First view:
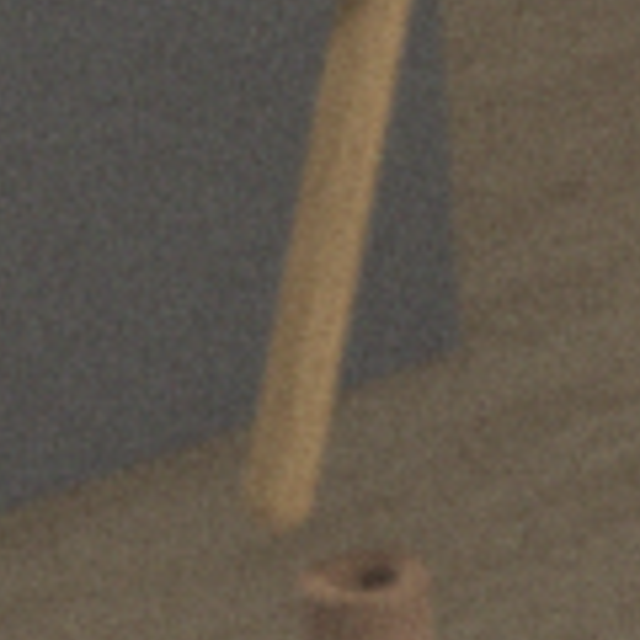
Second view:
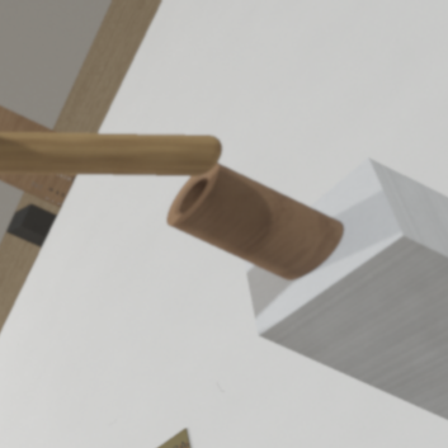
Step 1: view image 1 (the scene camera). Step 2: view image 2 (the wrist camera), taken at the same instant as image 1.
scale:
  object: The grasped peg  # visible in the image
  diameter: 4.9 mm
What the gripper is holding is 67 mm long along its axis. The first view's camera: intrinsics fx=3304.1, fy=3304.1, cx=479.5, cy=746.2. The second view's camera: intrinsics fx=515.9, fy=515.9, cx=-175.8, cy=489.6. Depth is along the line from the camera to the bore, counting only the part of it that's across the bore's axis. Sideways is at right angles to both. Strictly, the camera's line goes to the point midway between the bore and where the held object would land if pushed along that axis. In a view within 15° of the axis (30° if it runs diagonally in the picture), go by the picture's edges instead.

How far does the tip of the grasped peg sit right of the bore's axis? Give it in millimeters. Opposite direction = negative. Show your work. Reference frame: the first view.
Tip at [271, 530], bore at [363, 575]
Gap along the axis ≈ 2.5 mm
Pushed straight in, it lands at [274, 563]
Its miss has a component of 87.8 px left
Scale that way ≈ 13.97 px/mm
Offset = 87.8 / 13.97 = 6.3 mm
Final answer: -6.3
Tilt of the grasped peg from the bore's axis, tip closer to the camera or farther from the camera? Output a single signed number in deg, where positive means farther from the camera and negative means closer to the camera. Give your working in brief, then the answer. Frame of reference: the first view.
If it were straight, the grasped peg would be seen about 68° from end-on
It's seen about 81° from end-on
Its rear end leans 81 - 68 = 13° farther from the camera, so its tip points closer to the camera
Final answer: -13
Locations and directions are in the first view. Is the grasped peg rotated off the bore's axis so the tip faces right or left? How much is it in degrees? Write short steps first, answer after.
Tip at [271, 530]
30 mm back along its center line: [352, 113]
If it were straight, that would be at [235, 121]
The difference has a component of 117.3 px right
At about 14.54 px/mm, that's 117.3 / 14.54 = 8.1 mm
Its rear end leans asin(8.1 / 30) = 16° that way, so its tip points left
Final answer: 16 deg left
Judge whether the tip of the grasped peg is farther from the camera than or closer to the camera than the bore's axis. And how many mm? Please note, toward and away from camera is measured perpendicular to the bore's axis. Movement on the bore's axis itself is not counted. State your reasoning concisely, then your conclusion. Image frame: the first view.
The first view: tip at [271, 530], bore at [363, 575]
The second view: tip at [218, 156], bore at [191, 194]
Let g be the gap along the axis, d the offset away from the first view's camera, and s the offset to the right in the first view
s ≈ -6.3 mm
In the first view it looks 3.7 mm out along the axis: 0.92 g + 0.39 d + 0.01 s = 3.7
In the second view it looks 0.2 mm out along the axis: 0.91 g - 0.39 d + 0.12 s = 0.2
Solving: g = 2.6 mm, d = 3.6 mm
Final answer: 3.6 mm farther
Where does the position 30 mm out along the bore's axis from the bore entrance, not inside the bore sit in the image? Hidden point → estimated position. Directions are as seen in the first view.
[332, 165]
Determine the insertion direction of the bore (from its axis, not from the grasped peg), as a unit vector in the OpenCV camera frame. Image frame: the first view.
[0.05, 0.90, 0.44]
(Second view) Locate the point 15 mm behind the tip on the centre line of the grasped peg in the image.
[107, 154]
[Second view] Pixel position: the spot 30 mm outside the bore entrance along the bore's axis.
[14, 111]
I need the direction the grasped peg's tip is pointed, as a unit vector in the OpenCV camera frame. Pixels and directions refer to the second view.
[1.00, 0.03, -0.02]
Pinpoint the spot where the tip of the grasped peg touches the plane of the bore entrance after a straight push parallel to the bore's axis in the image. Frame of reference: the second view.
[233, 163]
